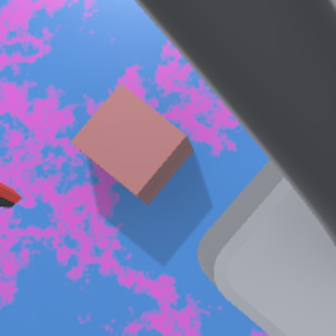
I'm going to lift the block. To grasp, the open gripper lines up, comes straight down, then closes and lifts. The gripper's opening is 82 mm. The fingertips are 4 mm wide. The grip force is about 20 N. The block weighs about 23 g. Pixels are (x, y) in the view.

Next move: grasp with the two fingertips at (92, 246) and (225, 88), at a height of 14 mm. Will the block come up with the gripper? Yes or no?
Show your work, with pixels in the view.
Way in: clear.
The fingers overlap it by 12 mm from their tips.
Width at the pads: 29 mm
Once gripped, the pads press on it head-on.
Weight: about 23 g
Center of mass: (134, 146), 13 mm horizontally from the middle of where it's gripped
The pads can hold that.
Answer: Yes
